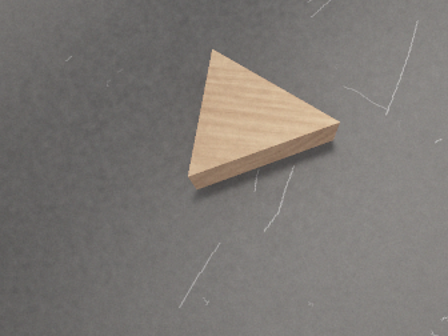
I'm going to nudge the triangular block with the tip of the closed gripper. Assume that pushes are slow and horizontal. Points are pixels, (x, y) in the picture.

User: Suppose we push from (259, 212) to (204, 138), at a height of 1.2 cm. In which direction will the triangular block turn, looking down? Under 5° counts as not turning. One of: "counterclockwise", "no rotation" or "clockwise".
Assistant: clockwise
